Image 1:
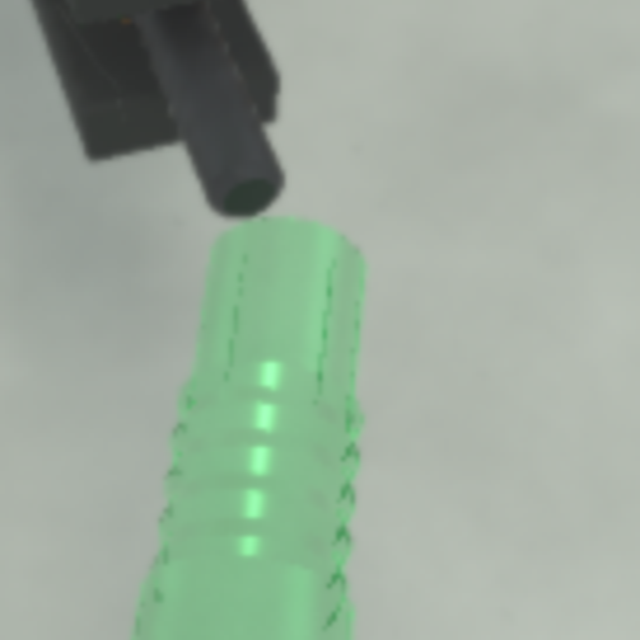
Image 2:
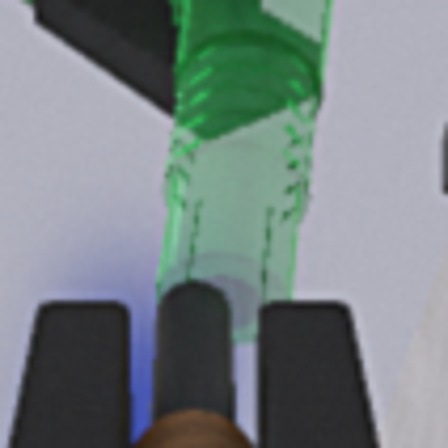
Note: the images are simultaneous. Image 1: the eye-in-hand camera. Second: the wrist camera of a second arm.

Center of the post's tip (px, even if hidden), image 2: (193,309)
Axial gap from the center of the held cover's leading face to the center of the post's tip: 5.1 mm

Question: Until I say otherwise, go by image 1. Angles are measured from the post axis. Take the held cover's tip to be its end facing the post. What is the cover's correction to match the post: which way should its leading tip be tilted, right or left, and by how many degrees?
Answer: Left, 24 degrees
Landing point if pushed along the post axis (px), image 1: (269,217)
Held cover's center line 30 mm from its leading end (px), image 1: (247,603)
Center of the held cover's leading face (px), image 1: (288,262)
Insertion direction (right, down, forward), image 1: [-0.30, -0.85, 0.43]
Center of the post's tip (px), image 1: (250,198)

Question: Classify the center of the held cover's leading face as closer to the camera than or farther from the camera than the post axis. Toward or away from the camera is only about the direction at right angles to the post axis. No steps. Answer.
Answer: Farther

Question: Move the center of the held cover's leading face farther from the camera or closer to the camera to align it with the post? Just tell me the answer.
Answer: Closer
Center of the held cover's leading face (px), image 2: (223,302)
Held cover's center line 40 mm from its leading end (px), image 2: (255,30)
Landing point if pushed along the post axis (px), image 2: (224,326)
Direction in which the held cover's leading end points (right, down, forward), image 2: [-0.10, 0.76, -0.65]
